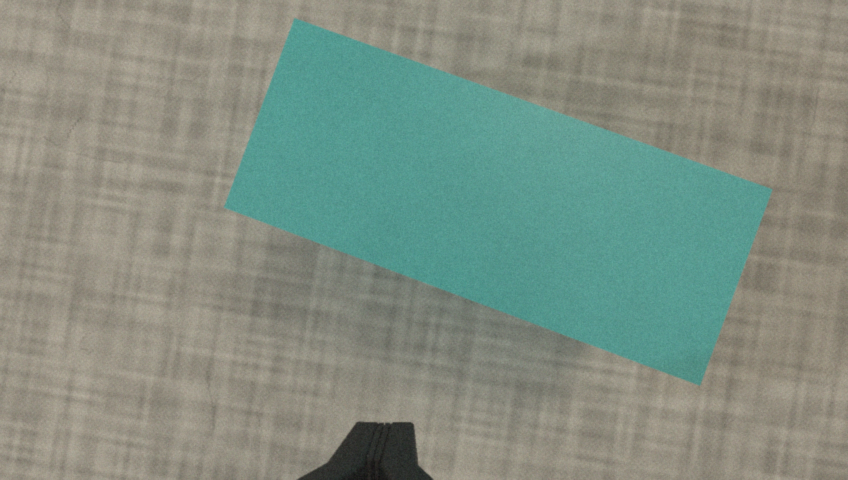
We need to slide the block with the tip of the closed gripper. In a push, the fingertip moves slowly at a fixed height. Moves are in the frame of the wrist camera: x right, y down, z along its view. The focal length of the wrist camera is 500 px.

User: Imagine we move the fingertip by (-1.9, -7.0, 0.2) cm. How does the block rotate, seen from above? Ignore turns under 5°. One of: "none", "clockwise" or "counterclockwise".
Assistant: clockwise

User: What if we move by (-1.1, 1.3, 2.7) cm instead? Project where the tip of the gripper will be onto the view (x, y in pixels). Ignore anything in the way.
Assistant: (352, 474)

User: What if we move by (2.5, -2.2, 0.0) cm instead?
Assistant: (492, 377)
